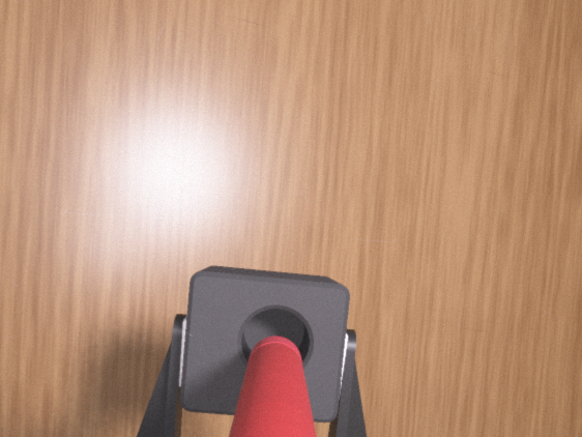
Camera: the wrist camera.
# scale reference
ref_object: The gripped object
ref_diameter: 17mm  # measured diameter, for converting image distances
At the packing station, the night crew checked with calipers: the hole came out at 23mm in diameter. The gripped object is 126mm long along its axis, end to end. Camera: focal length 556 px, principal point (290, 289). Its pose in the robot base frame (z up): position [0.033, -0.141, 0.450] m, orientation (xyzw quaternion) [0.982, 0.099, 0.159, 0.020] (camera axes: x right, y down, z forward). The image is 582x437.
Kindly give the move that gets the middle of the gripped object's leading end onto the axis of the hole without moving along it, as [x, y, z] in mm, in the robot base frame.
[-0.8, 4.9, 0.1]
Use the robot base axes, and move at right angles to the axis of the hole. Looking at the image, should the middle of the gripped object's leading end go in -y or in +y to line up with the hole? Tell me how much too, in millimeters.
+y, 4.9 mm
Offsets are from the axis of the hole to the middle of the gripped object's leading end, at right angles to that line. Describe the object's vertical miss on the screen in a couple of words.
Too far down
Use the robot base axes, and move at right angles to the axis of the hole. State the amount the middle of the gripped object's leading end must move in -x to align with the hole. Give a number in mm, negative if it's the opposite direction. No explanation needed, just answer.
+0.8
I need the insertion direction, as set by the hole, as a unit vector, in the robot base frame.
[0.25, 0.07, -0.97]
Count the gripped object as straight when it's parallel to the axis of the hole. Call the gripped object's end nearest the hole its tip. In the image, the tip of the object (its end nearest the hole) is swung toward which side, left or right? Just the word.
right
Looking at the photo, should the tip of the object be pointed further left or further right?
It should be pointed further left.
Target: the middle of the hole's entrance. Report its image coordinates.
(275, 343)
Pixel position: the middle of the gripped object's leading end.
(275, 361)
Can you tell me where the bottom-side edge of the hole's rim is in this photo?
(275, 376)
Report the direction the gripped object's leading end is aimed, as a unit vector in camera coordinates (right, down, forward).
[-0.02, -0.08, 1.00]
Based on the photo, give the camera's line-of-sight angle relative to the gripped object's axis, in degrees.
12 deg
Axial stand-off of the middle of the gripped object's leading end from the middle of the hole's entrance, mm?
Unclear when looking along the axis: roughly 0 to 16 mm. A side view would settle it.
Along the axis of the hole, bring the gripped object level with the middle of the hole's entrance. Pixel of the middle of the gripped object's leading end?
(274, 357)
